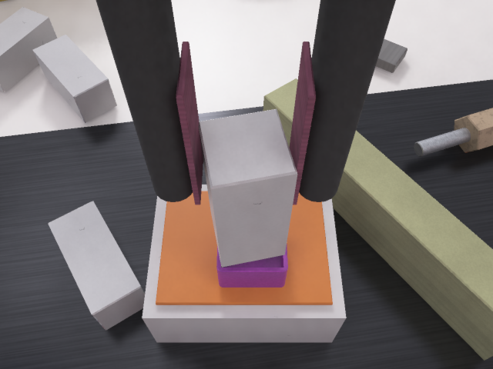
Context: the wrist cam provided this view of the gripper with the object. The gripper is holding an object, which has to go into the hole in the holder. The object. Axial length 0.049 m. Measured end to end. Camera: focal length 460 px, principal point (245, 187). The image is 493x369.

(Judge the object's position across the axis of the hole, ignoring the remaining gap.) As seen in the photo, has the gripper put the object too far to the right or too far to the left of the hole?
It has put it too far to the left.

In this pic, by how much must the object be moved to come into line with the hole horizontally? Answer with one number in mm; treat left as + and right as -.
-2 mm

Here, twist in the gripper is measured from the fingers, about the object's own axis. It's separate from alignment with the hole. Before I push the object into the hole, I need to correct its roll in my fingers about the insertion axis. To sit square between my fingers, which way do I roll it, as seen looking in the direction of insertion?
Clockwise

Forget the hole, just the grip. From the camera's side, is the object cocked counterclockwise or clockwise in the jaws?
counterclockwise

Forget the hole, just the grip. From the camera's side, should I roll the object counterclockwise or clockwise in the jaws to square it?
clockwise

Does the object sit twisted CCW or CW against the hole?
It sits twisted 12° CCW.

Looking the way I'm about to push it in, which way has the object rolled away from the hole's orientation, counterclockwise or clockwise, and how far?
Counterclockwise, 12°.

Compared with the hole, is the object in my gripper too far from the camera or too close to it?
It's too close to the camera.

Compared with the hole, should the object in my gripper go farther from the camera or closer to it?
It should go farther from the camera.
